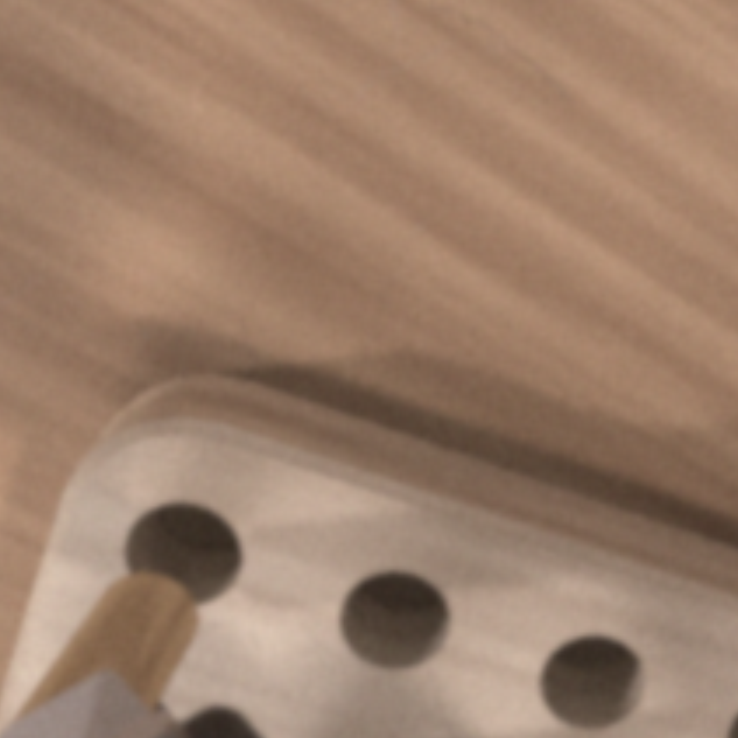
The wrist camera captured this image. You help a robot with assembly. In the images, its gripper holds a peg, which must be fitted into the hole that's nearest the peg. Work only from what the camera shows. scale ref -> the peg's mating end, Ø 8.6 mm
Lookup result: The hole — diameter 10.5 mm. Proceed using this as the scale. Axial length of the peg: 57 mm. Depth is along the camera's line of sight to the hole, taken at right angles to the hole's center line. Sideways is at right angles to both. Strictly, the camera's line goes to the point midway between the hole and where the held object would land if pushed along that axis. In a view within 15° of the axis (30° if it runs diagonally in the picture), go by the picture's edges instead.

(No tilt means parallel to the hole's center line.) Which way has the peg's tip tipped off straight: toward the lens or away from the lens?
Toward the lens, by 5°.
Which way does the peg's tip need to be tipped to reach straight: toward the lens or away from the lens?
Away from the lens, by 5°.
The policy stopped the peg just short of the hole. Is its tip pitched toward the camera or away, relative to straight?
Its tip is pitched toward the camera.
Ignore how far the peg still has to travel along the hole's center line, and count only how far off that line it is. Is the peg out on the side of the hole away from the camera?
Yes
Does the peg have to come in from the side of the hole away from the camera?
Yes
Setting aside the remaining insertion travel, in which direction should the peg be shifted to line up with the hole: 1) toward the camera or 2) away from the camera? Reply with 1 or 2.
1
